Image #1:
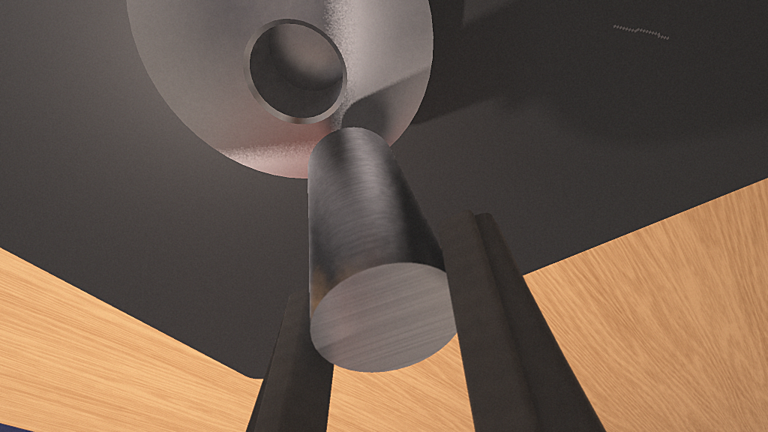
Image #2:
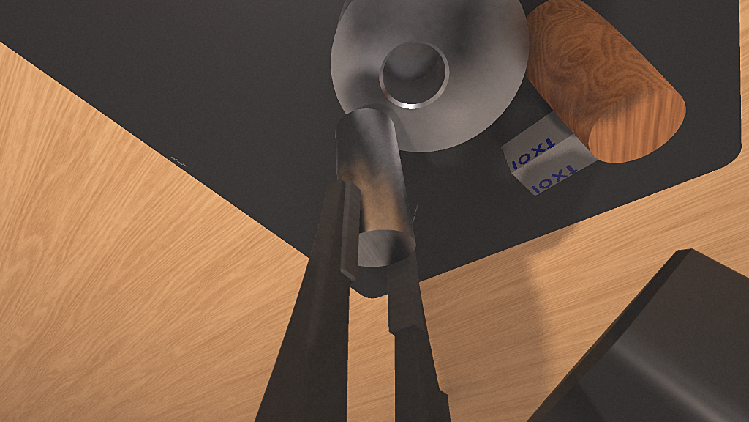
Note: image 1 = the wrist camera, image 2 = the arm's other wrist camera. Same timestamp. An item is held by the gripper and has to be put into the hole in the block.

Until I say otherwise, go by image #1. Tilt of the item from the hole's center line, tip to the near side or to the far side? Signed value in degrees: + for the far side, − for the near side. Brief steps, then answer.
Tip at (352, 169)
50 mm back along its center line: (389, 317)
If it were straight, that would be at (333, 343)
The difference has a component of 31.4 px to the near side
At about 4.13 px/mm, that's 31.4 / 4.13 = 7.6 mm
Its rear end leans asin(7.6 / 50) = 9° that way, so its tip points to the far side
=> 9

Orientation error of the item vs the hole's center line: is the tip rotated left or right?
left

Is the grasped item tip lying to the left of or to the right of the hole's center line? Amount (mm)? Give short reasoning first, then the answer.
Tip at (352, 169), hole at (295, 76)
Gap along the axis ≈ 15.0 mm
Pushed straight in, it lands at (355, 142)
Its miss has a component of 74.4 px right
Scale that way ≈ 3.72 px/mm
Offset = 74.4 / 3.72 = 20.0 mm
=> 20.0 mm right

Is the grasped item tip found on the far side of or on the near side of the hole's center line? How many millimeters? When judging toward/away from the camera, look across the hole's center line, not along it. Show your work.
Image #1: tip at (352, 169), hole at (295, 76)
Image #2: tip at (365, 132), hole at (414, 77)
Let g be the gap along the axis, d the offset away from image #1's camera, and s the offset to the right in image #1
s ≈ 20.0 mm
In image #1 it looks 12.3 mm out along the axis: 0.37 g + 0.9 d - 0.25 s = 12.3
In image #2 it looks 16.3 mm out along the axis: 0.42 g - 0.45 d + 0.79 s = 16.3
Solving: g = 15.1 mm, d = 13.0 mm
=> 13.0 mm to the far side

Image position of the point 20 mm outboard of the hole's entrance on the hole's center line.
(279, 107)

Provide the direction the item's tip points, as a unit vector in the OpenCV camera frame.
[-0.18, -0.54, 0.82]

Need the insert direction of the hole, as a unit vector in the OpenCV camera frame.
[-0.01, -0.63, 0.77]

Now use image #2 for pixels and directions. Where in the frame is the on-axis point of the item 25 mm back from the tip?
(370, 182)

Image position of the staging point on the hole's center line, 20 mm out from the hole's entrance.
(417, 103)

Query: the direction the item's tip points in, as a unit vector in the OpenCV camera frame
[-0.09, -0.82, 0.57]

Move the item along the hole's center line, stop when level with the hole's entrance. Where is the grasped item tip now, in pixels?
(366, 112)
